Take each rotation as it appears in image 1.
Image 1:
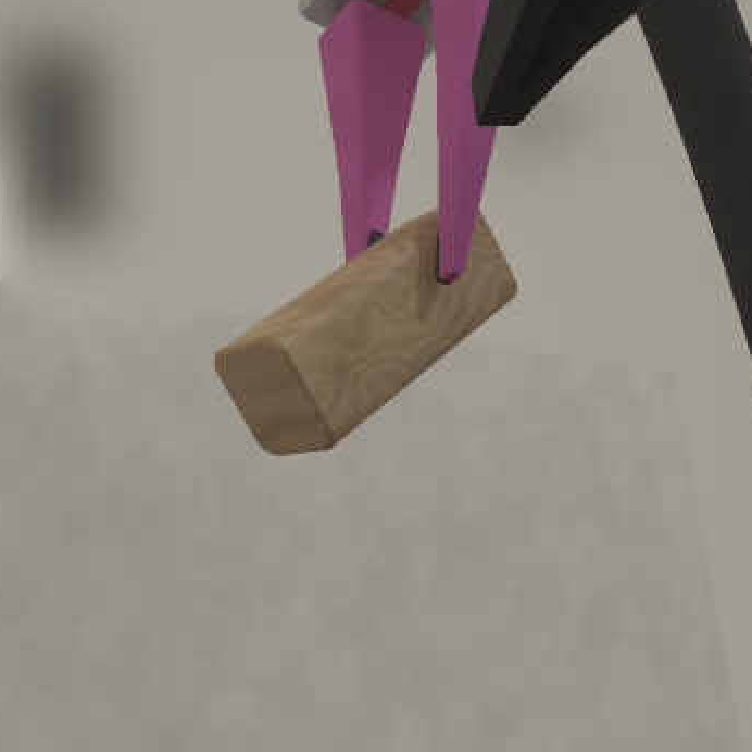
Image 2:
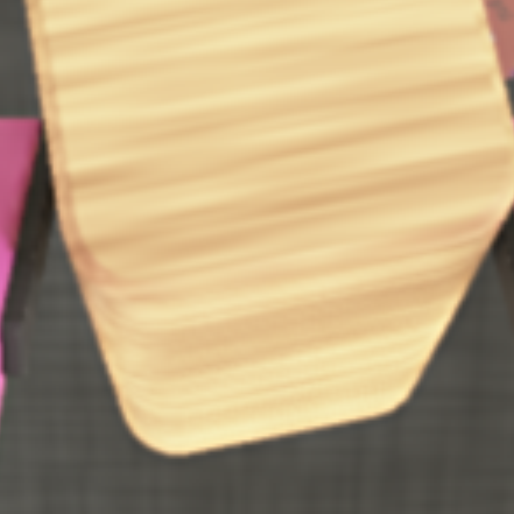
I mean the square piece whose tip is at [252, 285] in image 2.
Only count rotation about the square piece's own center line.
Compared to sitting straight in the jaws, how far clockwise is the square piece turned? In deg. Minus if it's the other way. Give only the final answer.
11

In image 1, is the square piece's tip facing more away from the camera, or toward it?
toward
